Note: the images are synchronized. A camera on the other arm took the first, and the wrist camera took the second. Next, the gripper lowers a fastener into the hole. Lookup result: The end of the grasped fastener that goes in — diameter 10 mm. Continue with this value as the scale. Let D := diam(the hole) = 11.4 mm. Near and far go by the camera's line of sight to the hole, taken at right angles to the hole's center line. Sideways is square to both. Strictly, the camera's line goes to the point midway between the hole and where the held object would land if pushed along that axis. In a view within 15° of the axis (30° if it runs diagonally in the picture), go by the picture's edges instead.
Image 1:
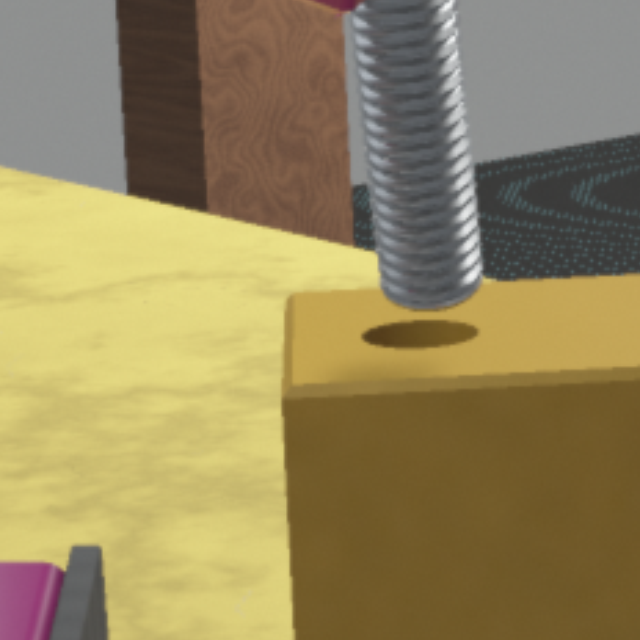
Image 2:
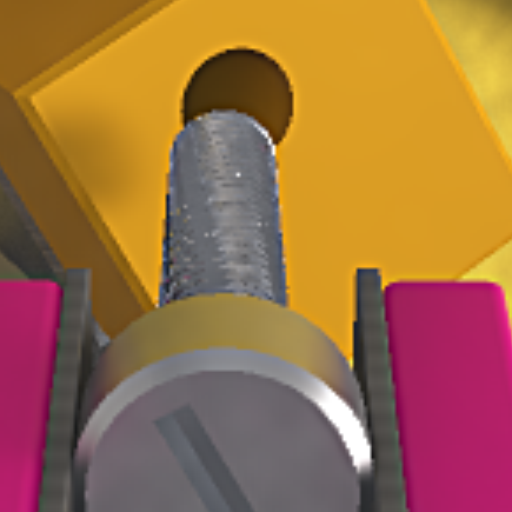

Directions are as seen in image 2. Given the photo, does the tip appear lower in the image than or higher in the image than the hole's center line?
lower

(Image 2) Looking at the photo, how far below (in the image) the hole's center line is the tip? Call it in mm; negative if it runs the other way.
4.9

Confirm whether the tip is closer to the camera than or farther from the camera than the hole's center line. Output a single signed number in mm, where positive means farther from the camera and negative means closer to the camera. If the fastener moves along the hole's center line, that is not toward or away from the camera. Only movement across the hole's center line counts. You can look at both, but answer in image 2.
-1.5

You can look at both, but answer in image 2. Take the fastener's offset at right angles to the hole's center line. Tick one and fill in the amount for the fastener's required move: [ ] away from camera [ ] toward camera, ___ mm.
Away from camera, 1.5 mm

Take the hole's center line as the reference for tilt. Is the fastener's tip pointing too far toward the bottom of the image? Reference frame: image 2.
No

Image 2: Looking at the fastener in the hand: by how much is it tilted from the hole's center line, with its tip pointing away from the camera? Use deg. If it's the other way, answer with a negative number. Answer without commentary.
15

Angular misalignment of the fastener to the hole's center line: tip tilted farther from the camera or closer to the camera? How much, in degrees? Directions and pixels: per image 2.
15° farther
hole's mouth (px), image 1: [420, 334]
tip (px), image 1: [431, 284]
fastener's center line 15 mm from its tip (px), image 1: [417, 148]
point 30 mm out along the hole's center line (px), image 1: [406, 24]
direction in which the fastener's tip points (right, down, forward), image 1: [0.08, 0.86, 0.51]
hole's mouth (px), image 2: [237, 107]
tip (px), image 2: [222, 159]
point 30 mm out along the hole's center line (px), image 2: [370, 171]
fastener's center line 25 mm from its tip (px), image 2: [222, 265]
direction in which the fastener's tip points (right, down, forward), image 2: [0.00, -0.23, 0.97]
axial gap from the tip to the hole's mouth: 6.0 mm
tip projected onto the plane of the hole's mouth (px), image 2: [200, 147]
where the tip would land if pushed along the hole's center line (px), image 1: [434, 346]

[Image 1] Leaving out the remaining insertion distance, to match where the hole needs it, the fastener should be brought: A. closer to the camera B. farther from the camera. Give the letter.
B

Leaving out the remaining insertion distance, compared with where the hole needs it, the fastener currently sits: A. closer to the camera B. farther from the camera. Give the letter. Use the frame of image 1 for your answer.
A

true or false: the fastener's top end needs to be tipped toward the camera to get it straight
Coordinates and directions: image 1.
false

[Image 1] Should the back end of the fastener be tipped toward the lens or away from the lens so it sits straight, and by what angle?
Away from the lens, 22°
